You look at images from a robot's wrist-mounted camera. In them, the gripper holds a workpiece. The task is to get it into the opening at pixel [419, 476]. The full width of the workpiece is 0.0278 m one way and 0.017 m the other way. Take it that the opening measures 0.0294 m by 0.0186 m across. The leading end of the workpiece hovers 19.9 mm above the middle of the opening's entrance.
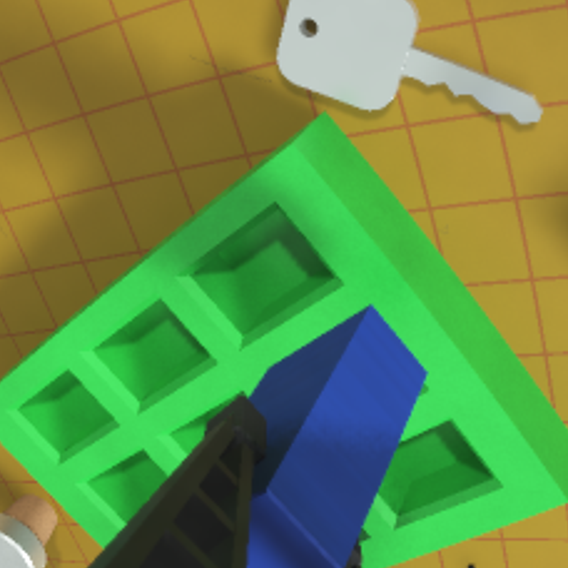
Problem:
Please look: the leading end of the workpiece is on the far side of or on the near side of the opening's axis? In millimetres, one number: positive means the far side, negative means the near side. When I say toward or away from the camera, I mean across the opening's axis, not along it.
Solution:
-36
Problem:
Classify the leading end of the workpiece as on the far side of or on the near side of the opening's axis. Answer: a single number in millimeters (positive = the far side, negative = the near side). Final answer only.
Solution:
-36
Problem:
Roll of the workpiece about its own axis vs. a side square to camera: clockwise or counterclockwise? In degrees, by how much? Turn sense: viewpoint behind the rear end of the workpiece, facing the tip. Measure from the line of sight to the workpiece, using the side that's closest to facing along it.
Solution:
25.6° clockwise
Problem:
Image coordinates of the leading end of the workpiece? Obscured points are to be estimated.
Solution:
[346, 368]
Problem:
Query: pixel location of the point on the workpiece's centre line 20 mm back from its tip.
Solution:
[312, 430]
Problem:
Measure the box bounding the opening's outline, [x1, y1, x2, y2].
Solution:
[349, 425, 492, 522]
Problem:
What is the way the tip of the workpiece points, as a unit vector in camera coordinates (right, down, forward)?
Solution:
[0.42, -0.59, 0.69]
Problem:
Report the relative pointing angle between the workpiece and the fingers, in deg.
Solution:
27.7
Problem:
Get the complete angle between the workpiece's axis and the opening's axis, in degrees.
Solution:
0.0
